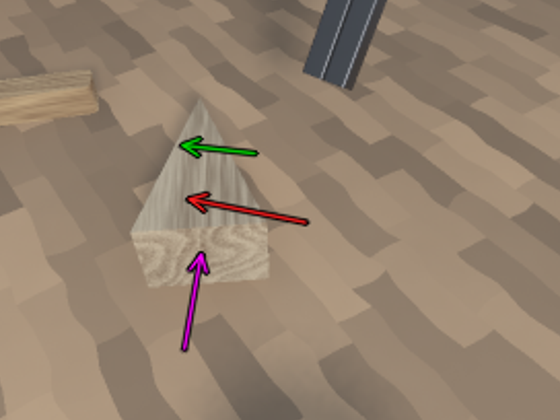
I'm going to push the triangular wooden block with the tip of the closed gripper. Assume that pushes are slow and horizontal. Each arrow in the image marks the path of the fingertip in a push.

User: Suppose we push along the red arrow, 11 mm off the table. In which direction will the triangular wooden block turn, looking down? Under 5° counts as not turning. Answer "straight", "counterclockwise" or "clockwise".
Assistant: counterclockwise
